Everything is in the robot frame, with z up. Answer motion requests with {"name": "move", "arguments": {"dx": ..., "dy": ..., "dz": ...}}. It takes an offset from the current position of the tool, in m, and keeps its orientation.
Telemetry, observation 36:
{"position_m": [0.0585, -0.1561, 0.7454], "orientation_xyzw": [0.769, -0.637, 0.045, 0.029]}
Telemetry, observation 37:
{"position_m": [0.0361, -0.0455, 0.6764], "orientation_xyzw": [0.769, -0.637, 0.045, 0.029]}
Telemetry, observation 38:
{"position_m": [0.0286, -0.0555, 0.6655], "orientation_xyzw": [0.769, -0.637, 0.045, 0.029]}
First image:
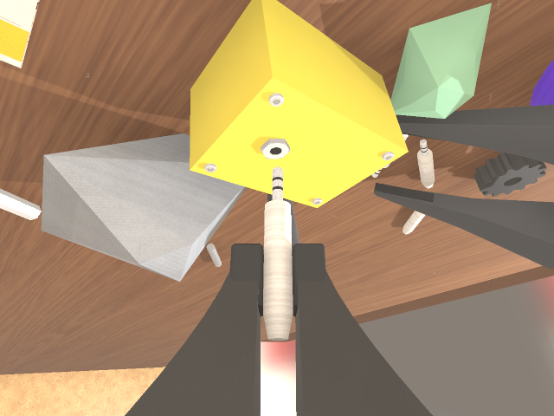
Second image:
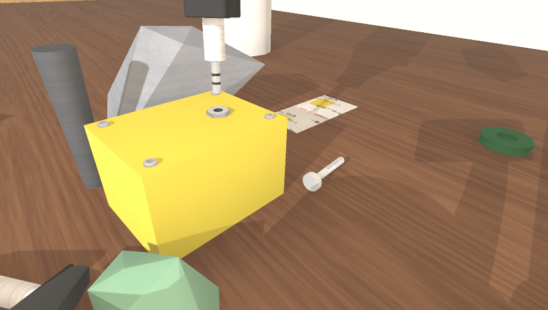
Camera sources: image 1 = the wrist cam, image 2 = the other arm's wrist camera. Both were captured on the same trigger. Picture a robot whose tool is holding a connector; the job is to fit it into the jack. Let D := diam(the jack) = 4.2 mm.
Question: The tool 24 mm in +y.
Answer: {"name": "move", "arguments": {"dx": 0.0000, "dy": 0.0240, "dz": 0.0000}}
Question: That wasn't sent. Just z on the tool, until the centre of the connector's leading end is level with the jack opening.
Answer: {"name": "move", "arguments": {"dx": 0.0000, "dy": 0.0000, "dz": -0.0073}}
